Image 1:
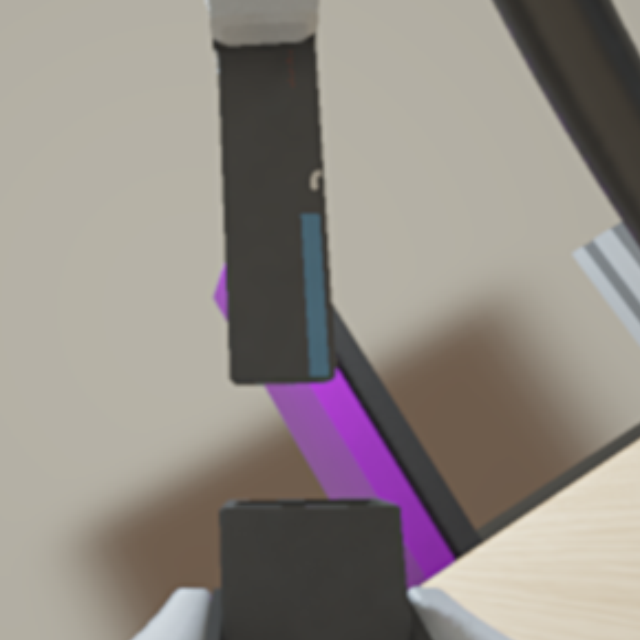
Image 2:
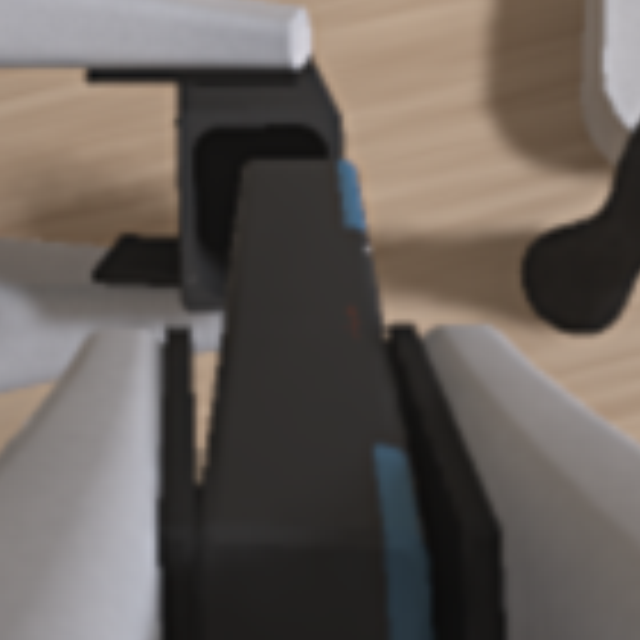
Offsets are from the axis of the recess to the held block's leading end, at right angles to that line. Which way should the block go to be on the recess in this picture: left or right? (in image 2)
left
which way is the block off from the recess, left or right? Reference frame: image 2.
right
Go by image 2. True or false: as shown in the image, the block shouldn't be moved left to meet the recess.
False
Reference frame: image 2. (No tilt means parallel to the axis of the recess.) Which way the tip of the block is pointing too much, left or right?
It points too much to the right.
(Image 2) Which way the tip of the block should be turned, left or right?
It should be turned to the left.
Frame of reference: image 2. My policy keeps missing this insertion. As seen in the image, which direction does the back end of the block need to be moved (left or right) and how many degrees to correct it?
Right, 4 degrees
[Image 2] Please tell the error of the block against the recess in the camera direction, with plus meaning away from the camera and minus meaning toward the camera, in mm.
-1.8 mm
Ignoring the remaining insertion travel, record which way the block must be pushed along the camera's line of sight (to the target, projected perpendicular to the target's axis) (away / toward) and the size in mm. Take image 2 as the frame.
Away, 1.8 mm
